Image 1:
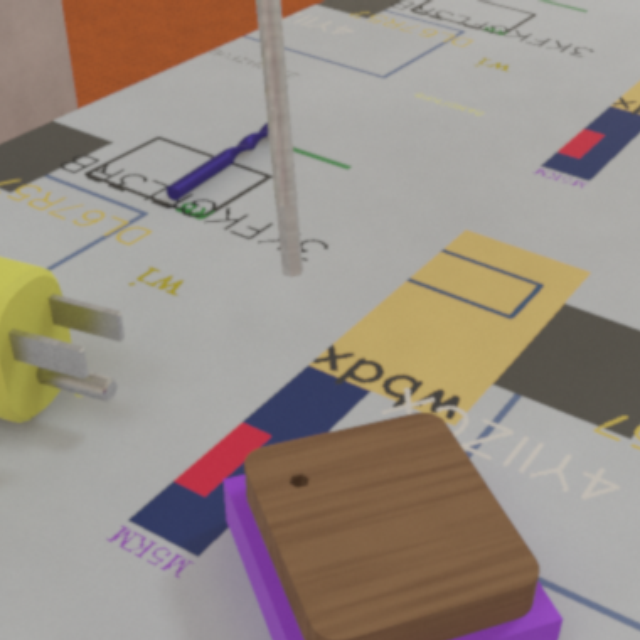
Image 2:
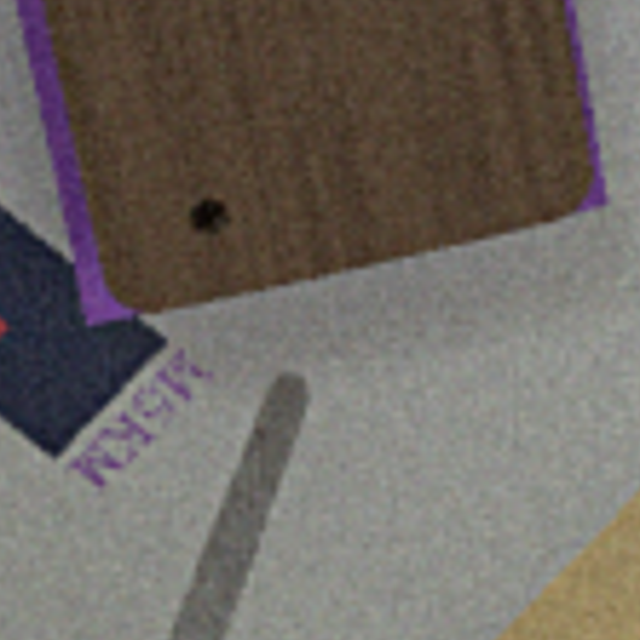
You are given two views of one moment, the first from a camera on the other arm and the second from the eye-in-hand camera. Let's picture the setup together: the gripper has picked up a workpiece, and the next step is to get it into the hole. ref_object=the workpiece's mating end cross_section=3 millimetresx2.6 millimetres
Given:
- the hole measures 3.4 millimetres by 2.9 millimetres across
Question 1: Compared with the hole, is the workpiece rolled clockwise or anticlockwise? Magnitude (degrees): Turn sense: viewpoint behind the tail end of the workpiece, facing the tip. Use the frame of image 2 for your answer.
Unclear from this view: probably between 13 deg clockwise and 17 deg anticlockwise. A closer look or another angle would help.
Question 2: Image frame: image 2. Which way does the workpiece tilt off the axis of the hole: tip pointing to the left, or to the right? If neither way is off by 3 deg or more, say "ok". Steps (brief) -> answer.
Tip at (290, 390)
30 mm back along its center line: (217, 584)
If it were straight, that would be at (349, 566)
The difference has a component of 132.1 px to the left
At about 17.22 px/mm, that's 132.1 / 17.22 = 7.7 mm
Its tail end leans asin(7.7 / 30) = 15° that way, so its tip points to the right
Answer: right
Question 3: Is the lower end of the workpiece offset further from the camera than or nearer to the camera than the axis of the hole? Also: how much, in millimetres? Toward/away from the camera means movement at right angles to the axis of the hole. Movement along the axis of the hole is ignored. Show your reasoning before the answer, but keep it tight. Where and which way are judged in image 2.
Image 2: tip at (290, 390), hole at (209, 217)
Image 1: tip at (293, 273), hole at (299, 480)
Let g be the gap along the axis, d the offset away from image 2's camera, and s the offset to the right in image 2
s ≈ 1.8 mm
In image 2 it looks 13.5 mm out along the axis: 0.3 g + 0.96 d - 0.01 s = 13.5
In image 1 it looks 29.0 mm out along the axis: 0.73 g - 0.27 d - 0.63 s = 29.0
Solving: g = 41.7 mm, d = 1.1 mm
Answer: further, 1.1 mm
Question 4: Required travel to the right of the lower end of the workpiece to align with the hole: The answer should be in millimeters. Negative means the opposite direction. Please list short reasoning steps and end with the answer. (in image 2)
Tip at (290, 390), hole at (209, 217)
Gap along the axis ≈ 41.9 mm
Pushed straight in, it lands at (232, 223)
Its miss has a component of 20.3 px to the right
Scale that way ≈ 11.59 px/mm
Offset = 20.3 / 11.59 = 1.8 mm
Answer: -1.8
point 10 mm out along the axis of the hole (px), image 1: (298, 435)
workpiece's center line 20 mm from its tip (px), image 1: (279, 128)
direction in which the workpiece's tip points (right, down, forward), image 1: [0.03, 0.90, 0.43]
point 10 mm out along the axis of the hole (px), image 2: (219, 250)
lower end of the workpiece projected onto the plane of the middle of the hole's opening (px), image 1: (296, 488)
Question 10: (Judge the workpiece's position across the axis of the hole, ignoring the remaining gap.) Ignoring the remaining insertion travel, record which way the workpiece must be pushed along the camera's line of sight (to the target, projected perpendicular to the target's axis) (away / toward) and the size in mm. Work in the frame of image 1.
Away, 2.1 mm
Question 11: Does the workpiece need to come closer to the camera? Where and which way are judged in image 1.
No.
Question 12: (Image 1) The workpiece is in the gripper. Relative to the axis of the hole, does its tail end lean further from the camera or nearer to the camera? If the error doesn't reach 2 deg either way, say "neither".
further
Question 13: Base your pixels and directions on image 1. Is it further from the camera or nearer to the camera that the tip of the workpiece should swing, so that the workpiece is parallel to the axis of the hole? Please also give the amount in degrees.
further, 14 deg
